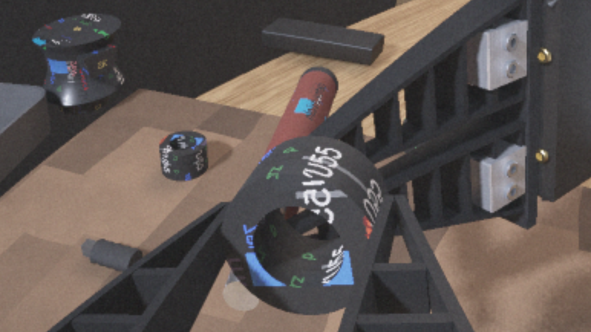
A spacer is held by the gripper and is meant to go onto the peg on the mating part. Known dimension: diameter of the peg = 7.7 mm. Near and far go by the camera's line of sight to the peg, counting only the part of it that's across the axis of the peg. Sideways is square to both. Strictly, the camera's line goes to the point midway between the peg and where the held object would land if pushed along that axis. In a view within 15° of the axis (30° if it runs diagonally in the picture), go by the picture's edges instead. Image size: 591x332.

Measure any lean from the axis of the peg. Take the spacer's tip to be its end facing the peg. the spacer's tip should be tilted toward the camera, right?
yes

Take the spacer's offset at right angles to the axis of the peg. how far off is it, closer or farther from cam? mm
closer, 31 mm

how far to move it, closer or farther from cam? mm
farther, 31 mm

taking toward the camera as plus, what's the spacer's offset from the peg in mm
+31 mm

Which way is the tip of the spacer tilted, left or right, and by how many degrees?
Right, 6 degrees

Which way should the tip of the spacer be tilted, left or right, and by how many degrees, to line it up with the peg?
Left, 6 degrees

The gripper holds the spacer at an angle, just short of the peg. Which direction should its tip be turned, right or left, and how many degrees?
Left, 6 degrees

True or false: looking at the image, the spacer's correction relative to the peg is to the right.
False

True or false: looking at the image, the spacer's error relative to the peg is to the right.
True

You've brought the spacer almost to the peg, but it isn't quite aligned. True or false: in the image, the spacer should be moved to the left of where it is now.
True
